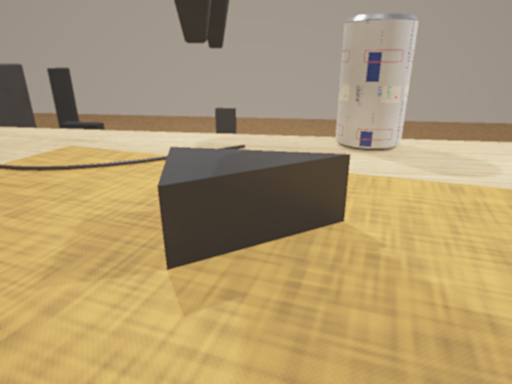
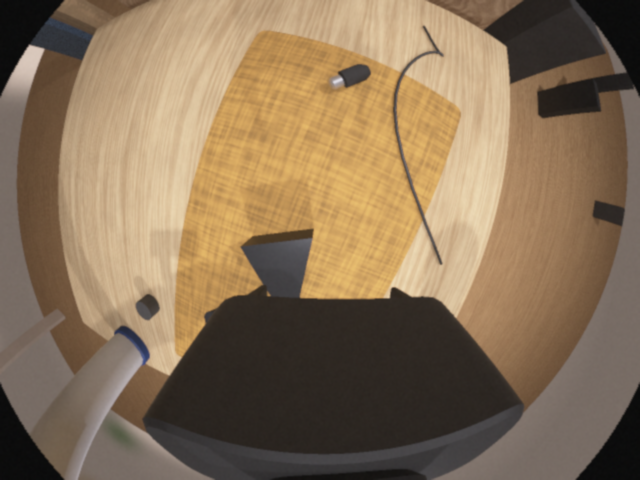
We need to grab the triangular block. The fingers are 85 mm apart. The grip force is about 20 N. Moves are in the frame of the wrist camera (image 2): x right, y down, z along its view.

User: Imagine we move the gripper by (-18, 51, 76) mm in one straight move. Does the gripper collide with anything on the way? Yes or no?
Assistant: No

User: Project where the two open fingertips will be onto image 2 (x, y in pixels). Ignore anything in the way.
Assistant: (269, 319) and (348, 321)

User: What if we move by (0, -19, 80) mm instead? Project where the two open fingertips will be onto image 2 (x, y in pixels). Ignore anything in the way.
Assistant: (285, 254) and (366, 256)

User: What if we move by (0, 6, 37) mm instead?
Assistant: (277, 287) and (376, 288)

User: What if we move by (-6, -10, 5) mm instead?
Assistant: (260, 275) and (381, 277)
